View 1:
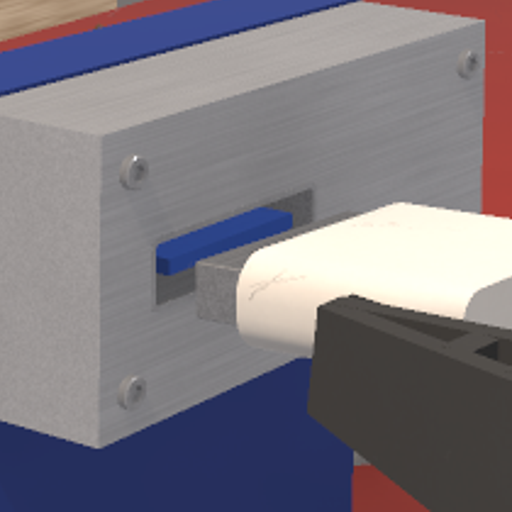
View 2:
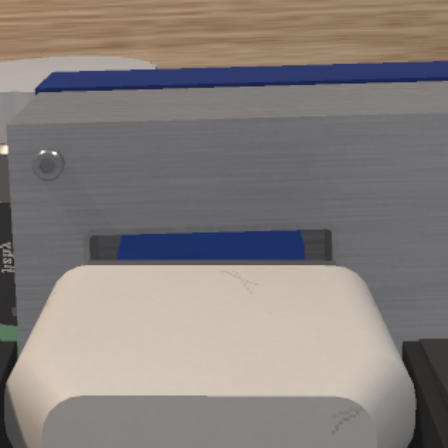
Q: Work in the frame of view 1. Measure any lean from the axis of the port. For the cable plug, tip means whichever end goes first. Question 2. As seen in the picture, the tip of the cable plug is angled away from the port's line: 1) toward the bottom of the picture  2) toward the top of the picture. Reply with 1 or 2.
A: 1
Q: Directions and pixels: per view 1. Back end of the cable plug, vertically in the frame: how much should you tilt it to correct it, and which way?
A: 2°, down
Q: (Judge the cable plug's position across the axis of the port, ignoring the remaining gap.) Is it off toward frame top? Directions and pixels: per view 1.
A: No
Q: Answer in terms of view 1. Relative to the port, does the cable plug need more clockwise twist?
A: No.
